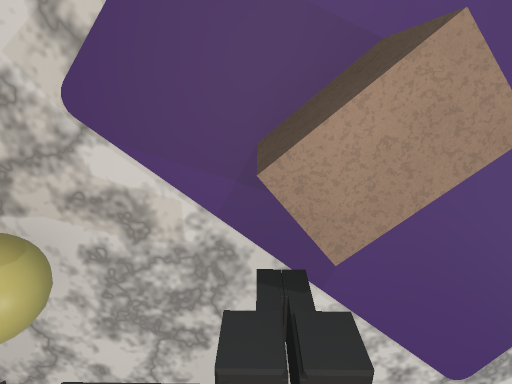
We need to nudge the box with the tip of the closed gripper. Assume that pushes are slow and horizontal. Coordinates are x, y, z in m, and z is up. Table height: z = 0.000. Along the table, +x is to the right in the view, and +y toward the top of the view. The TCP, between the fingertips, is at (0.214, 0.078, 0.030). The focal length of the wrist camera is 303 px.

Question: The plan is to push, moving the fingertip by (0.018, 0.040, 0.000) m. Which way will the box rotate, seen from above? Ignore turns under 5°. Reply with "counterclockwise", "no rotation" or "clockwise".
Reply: no rotation

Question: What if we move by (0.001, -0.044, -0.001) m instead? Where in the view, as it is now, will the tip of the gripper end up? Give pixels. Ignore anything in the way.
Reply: (279, 362)

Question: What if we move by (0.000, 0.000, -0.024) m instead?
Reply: (277, 260)

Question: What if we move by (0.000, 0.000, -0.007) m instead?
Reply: (279, 280)

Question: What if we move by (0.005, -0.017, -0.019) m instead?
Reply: (287, 294)

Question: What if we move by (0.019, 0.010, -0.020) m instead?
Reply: (317, 248)

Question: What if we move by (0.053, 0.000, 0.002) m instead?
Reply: (403, 294)
